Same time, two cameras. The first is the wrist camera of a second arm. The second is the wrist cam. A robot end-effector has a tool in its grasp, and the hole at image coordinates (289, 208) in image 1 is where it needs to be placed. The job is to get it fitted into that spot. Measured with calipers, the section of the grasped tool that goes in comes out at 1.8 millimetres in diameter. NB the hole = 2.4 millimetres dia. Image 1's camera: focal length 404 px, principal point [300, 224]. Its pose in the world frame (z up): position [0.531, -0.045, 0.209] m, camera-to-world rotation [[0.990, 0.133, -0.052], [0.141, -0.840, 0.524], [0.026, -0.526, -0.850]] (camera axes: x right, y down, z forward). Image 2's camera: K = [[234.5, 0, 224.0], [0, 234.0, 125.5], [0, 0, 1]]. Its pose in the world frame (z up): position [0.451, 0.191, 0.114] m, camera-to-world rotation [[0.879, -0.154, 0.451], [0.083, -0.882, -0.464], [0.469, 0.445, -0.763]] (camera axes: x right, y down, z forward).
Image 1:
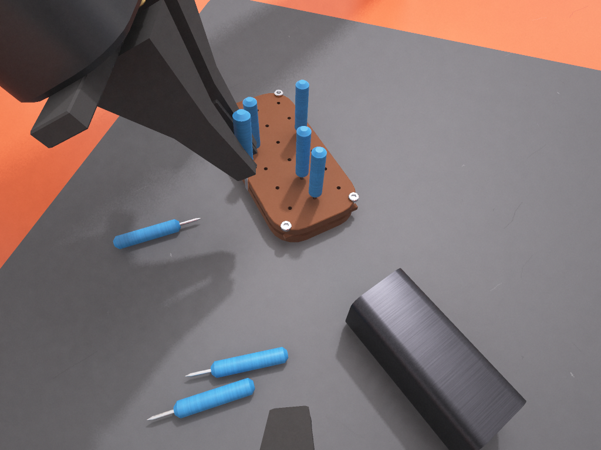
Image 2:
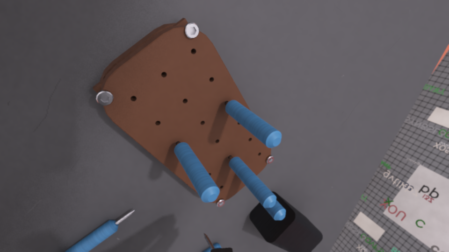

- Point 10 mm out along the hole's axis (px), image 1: [290, 198]
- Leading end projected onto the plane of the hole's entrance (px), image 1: [250, 213]
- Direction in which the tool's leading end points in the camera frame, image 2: [-0.48, -0.35, 0.80]
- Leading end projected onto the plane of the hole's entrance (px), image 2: [189, 205]
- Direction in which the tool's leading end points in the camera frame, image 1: [-0.05, 0.61, 0.79]
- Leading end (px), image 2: [204, 233]
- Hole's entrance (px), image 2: [221, 187]
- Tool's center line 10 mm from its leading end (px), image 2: [212, 247]
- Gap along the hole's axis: 22 mm
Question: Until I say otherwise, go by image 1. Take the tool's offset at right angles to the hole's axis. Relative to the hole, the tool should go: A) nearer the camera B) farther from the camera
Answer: B
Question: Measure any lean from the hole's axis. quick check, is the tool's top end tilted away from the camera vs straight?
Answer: yes
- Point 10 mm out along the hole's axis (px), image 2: [229, 197]
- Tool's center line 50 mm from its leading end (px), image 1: [241, 112]
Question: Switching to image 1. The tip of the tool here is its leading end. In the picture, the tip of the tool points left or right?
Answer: left
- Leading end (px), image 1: [247, 190]
